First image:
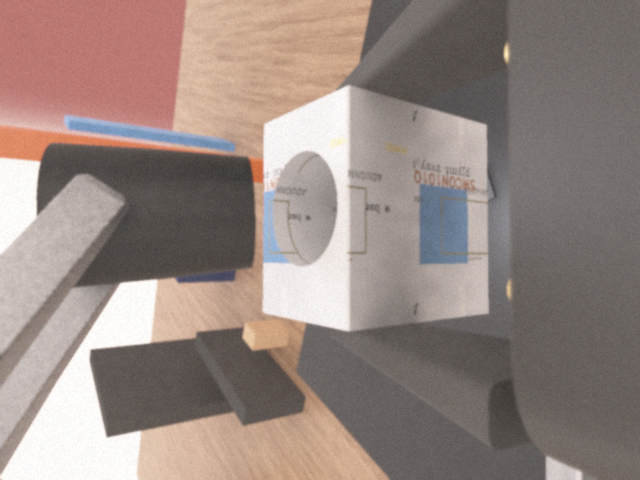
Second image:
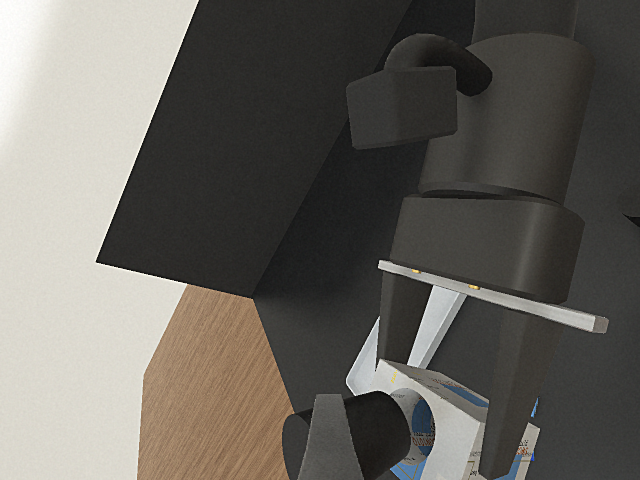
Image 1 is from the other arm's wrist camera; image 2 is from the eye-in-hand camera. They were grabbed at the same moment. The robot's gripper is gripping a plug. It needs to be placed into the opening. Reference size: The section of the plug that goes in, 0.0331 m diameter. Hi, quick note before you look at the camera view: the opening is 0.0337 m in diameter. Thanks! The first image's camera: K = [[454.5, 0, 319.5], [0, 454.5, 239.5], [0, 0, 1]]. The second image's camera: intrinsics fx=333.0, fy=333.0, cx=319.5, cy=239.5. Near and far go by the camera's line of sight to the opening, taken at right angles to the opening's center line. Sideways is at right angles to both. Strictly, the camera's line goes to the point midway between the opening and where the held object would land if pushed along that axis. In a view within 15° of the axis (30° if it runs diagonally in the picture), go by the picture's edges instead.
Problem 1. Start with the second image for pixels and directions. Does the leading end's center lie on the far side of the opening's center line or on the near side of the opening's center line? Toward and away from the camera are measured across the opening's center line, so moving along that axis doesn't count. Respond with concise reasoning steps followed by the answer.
The second image: leading end at (385, 424), opening at (405, 424)
The first image: leading end at (248, 213), opening at (301, 208)
Let g be the gap along the axis, d the offset away from the second image's camera, and s the offset downward in the second image
s ≈ 0.6 mm
In the second image it looks 9.0 mm out along the axis: 0.62 g + 0.79 d = 9.0
In the first image it looks 2.1 mm across the axis (down is positive): -0.82 d + 0.57 s = 2.1
Solving: g = 17.2 mm, d = -2.1 mm
Final answer: near side

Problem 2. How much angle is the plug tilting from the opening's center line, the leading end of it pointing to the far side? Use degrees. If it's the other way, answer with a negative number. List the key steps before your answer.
Leading end at (385, 424)
10 mm back along its center line: (369, 431)
If it were straight, that would be at (371, 423)
The difference has a component of 2.2 px to the far side
At about 1.65 px/mm, that's 2.2 / 1.65 = 1.3 mm
Its back end leans asin(1.3 / 10) = 7° that way, so its leading end points to the near side
Final answer: -7
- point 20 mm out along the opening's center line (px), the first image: (239, 204)
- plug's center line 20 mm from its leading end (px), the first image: (170, 214)
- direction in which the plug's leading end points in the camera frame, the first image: [0.96, -0.03, 0.26]
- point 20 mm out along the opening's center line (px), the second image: (378, 422)
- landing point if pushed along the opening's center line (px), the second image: (409, 426)
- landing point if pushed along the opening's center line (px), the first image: (302, 216)

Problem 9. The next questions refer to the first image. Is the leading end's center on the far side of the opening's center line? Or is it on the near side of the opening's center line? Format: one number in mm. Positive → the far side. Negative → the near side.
-0.8
